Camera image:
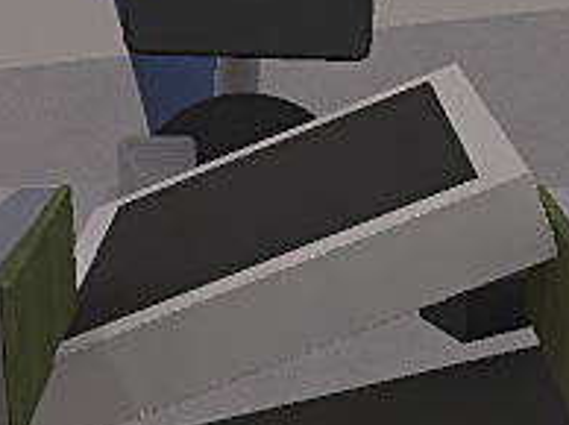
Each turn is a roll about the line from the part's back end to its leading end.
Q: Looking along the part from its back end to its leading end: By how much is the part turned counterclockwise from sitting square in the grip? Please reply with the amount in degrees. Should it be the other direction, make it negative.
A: 22
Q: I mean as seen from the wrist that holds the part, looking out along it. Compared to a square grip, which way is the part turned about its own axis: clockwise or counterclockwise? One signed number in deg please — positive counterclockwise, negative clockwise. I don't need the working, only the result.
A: 22
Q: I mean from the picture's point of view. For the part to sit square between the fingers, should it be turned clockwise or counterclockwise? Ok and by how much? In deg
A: Clockwise, 22°
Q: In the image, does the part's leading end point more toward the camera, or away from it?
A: Away
